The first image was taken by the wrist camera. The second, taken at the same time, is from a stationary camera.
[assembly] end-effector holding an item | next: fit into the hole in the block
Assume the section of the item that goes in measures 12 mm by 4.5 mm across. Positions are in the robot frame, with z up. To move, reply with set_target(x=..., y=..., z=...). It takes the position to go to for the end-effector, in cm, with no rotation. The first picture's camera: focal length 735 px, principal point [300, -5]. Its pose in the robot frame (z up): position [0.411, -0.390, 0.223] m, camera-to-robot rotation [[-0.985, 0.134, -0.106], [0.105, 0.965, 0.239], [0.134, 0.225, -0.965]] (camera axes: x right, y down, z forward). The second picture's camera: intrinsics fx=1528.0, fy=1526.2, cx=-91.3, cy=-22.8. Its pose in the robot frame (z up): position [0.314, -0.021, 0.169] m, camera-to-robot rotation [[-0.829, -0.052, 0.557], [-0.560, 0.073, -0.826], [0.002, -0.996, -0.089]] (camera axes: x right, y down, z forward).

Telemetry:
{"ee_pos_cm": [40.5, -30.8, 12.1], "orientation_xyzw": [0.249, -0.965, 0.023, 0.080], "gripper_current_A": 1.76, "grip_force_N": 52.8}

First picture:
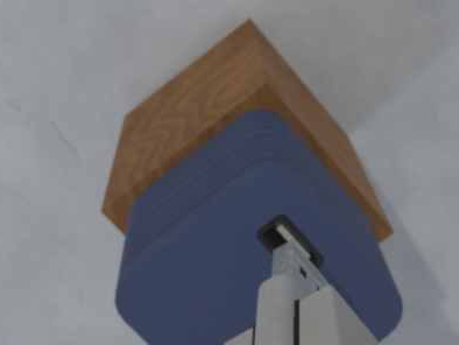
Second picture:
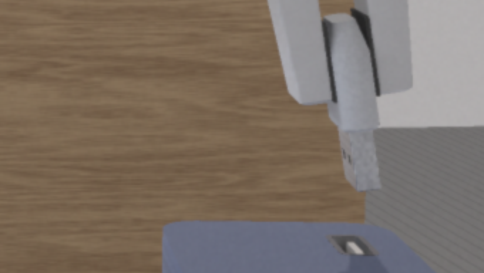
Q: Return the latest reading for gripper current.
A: 1.76 A
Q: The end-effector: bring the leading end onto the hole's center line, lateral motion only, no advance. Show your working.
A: Now at [40.5, -30.8, 12.1]
Move by [0.1, 0.3, 0.0]
x: 40.5 + 0.1 = 40.6
y: -30.8 + 0.3 = -30.5
z: 12.1 + 0.0 = 12.1
So: set_target(x=40.6, y=-30.5, z=12.1)
